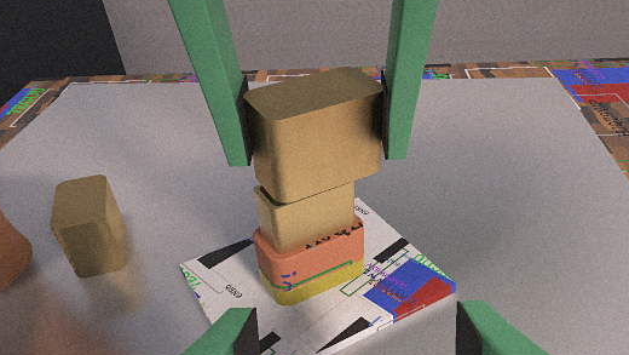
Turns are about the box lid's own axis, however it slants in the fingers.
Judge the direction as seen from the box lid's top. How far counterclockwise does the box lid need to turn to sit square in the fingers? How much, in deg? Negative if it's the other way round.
-29

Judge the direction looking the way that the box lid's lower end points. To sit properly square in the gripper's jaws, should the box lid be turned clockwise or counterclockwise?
Clockwise

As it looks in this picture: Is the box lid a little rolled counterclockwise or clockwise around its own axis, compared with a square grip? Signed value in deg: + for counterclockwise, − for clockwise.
29
